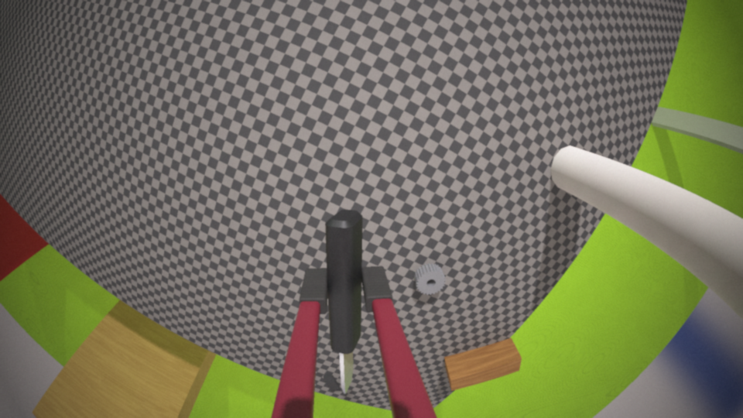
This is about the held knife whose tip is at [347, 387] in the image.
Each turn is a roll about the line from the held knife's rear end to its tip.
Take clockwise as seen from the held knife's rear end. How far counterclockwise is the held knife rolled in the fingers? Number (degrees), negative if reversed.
-21
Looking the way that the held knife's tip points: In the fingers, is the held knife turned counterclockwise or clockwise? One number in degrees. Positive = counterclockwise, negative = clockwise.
-21
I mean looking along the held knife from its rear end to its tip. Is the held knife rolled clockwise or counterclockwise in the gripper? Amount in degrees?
clockwise, 21°
